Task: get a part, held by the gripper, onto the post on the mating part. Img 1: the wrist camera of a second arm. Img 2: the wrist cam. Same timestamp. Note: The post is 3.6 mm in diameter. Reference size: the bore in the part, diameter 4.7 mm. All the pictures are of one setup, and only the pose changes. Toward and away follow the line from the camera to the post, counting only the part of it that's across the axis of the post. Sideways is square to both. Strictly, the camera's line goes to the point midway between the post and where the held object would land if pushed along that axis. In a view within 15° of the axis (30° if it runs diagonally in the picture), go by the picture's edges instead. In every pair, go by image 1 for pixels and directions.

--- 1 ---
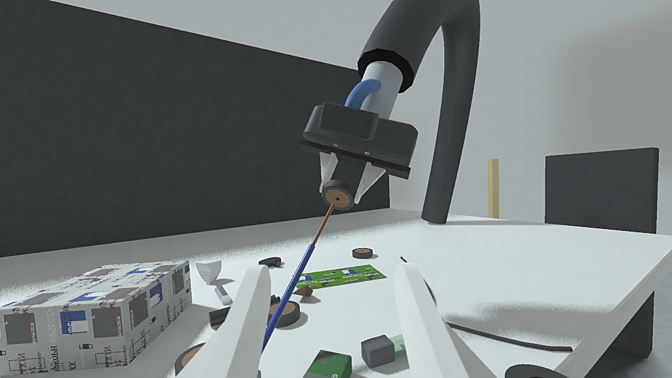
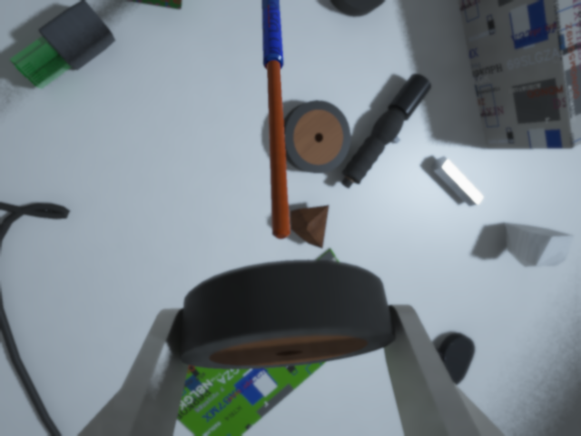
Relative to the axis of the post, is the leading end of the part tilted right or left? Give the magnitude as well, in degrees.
right, 1.8°

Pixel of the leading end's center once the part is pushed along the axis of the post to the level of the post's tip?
(333, 206)

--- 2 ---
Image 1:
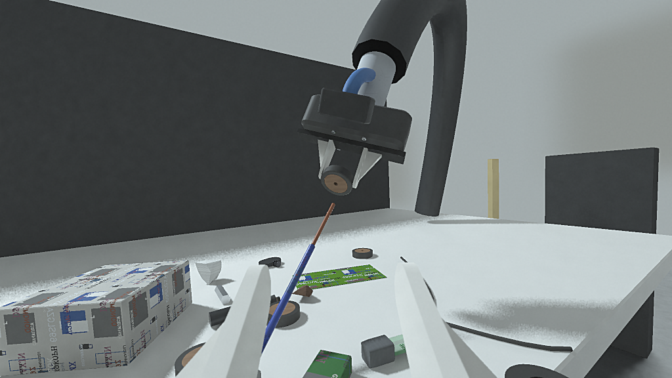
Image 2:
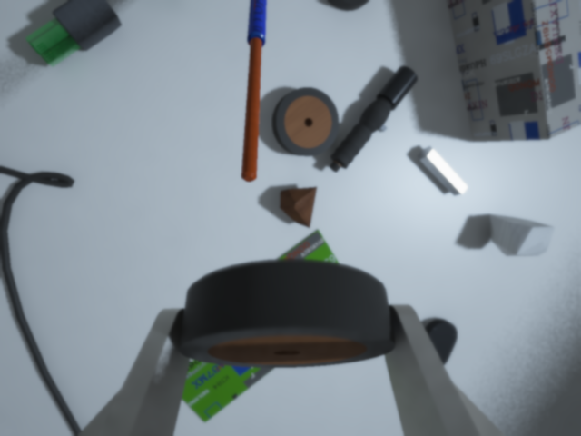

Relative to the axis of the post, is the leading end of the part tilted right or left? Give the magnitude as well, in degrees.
0.0°

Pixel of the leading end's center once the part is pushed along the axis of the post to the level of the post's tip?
(326, 201)

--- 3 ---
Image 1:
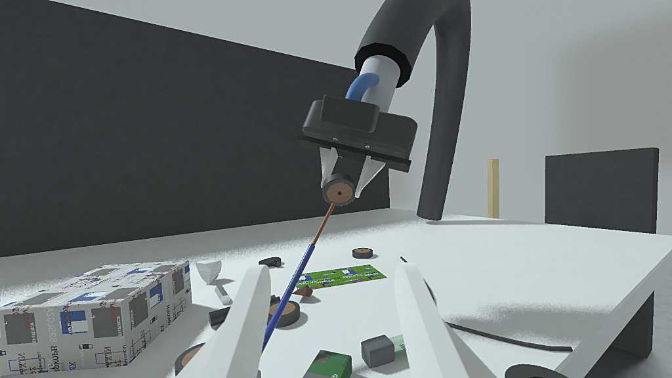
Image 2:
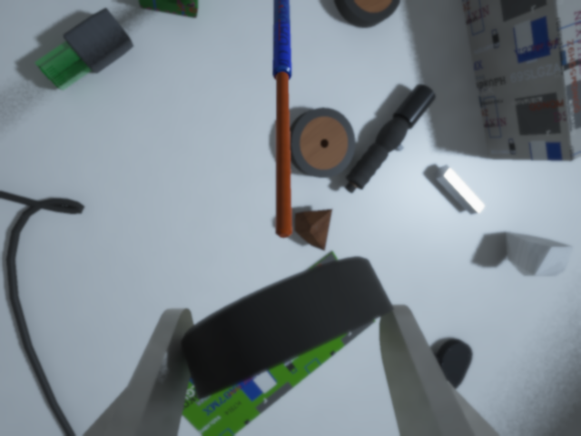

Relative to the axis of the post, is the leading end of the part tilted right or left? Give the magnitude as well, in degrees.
right, 18.3°

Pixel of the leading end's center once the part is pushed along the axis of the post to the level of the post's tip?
(334, 202)

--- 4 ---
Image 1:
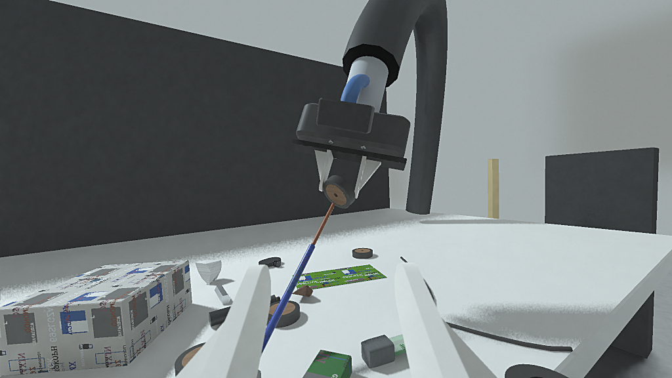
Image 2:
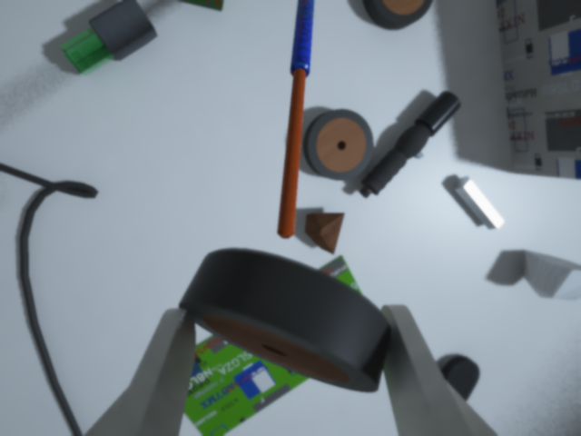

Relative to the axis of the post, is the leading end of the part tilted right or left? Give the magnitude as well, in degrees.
left, 16.1°

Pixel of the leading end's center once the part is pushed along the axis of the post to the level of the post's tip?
(331, 203)

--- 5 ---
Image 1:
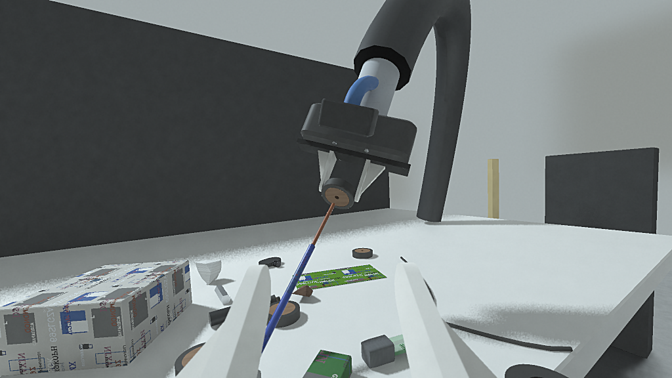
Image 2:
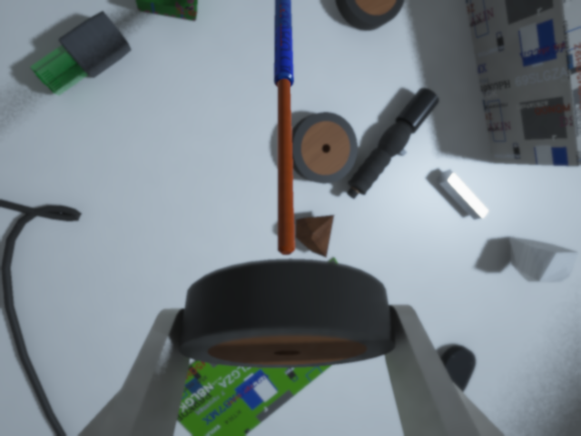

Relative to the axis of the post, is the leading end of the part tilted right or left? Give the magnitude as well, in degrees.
0.0°

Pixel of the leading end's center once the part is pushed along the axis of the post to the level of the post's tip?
(333, 203)

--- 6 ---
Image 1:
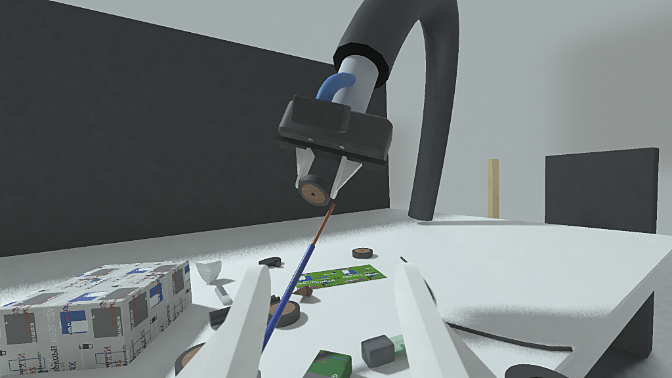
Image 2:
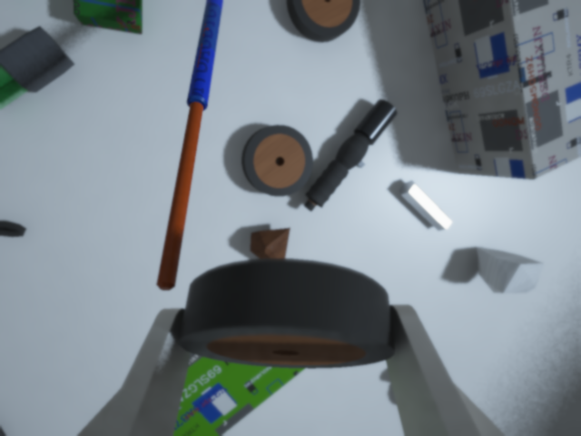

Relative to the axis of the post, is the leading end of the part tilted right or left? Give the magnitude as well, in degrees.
left, 3.1°

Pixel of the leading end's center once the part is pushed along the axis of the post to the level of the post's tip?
(311, 195)
